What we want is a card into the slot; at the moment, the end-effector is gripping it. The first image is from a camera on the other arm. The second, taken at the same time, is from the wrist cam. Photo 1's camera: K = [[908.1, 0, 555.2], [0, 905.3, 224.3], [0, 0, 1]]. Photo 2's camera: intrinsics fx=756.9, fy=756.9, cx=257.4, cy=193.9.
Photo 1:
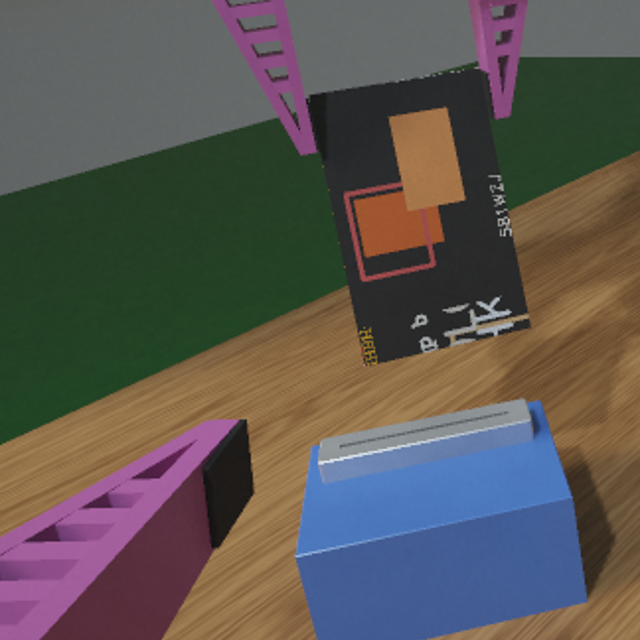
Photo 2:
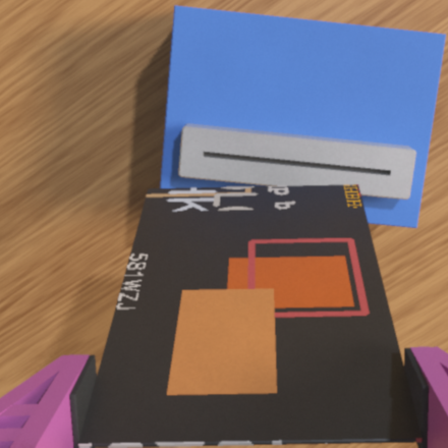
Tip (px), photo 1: (449, 346)
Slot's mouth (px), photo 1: (425, 429)
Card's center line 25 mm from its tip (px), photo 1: (434, 270)
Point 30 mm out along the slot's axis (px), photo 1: (408, 346)
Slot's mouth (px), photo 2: (297, 163)
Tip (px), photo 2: (253, 187)
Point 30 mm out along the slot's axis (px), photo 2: (303, 183)
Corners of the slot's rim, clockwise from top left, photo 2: (205, 151), (388, 170), (387, 175), (205, 157)
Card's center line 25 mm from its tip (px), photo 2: (252, 239)
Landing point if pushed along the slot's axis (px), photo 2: (253, 170)
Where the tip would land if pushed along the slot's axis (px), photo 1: (462, 416)
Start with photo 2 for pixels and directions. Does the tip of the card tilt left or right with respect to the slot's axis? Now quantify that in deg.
0°
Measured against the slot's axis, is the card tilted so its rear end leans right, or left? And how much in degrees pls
0°
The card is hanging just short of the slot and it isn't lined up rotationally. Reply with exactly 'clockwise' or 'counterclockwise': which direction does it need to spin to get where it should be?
clockwise
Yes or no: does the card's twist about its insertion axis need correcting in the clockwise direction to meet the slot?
Yes
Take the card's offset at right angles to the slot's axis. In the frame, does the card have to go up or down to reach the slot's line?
It has to go up in the frame.
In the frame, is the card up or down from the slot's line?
It's down from the line in the frame.
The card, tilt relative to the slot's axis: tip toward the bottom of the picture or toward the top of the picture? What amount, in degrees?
Up, 17°
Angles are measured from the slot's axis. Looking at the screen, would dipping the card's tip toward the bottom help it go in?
Yes
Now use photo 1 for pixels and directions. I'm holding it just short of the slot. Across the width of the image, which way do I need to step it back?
To the left.
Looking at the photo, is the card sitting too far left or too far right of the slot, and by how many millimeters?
Too far right, 13 mm
